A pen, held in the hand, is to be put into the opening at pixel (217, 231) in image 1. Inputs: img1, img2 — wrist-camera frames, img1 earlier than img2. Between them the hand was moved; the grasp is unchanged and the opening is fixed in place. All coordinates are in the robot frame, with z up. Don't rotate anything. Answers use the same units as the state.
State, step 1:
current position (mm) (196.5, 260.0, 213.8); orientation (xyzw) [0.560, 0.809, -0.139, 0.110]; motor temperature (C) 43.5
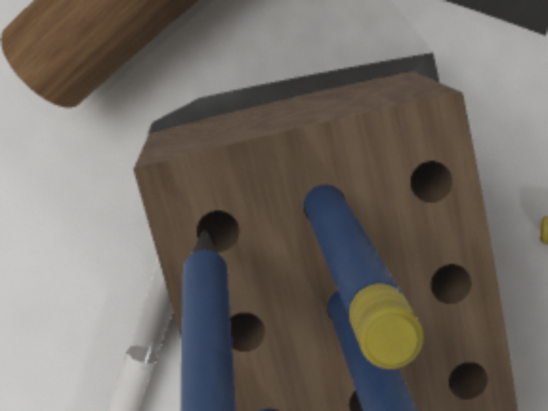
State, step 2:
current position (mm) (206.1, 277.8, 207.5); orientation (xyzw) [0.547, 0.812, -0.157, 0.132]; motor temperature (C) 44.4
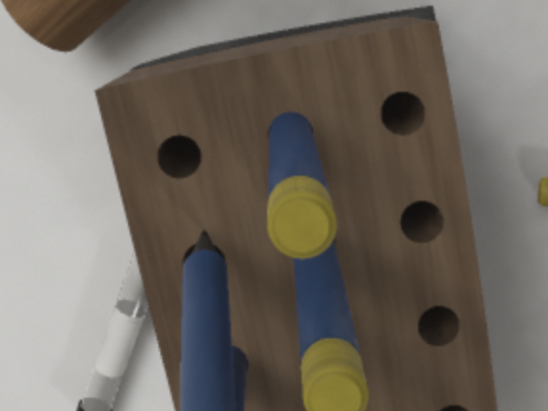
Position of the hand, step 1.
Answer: (196.5, 260.0, 213.8)
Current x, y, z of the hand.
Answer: (206.1, 277.8, 207.5)
